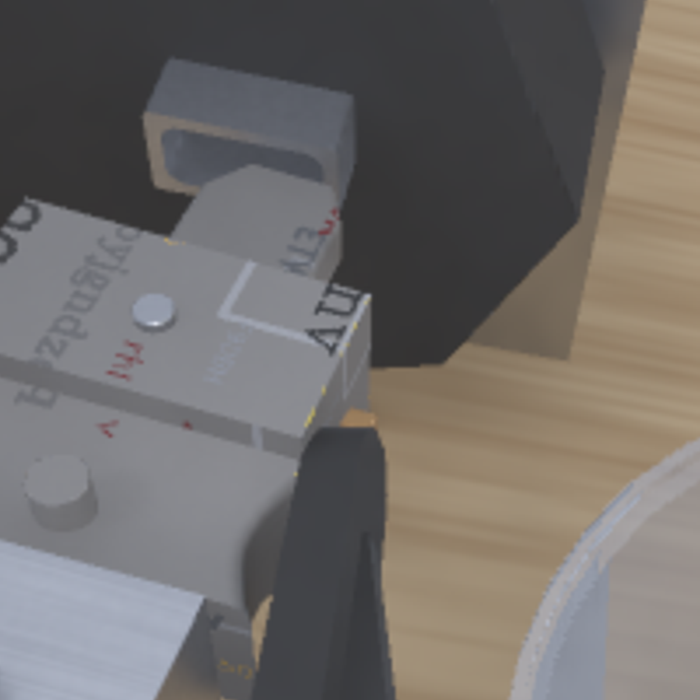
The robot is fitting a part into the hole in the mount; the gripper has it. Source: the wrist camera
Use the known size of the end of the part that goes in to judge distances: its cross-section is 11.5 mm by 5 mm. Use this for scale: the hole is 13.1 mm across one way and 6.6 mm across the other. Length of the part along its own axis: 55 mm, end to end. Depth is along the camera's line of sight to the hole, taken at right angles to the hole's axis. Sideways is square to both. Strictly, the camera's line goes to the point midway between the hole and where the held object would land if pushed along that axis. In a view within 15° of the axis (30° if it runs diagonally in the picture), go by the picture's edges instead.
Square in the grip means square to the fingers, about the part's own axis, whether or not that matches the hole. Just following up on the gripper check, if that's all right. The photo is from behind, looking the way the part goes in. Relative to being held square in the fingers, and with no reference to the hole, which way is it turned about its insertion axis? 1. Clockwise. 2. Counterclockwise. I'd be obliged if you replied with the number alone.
1

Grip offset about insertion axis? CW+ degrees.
+11°

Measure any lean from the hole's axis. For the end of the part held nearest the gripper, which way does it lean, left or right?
left

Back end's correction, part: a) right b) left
a

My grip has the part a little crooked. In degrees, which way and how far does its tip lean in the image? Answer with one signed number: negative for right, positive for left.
-8°

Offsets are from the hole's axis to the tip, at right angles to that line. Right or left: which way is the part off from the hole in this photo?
It's off to the right.

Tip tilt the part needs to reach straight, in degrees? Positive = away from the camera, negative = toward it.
-2°

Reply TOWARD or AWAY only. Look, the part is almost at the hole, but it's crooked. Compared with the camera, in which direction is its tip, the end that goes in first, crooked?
AWAY

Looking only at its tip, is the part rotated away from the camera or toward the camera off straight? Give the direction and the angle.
Away from the camera, 2°
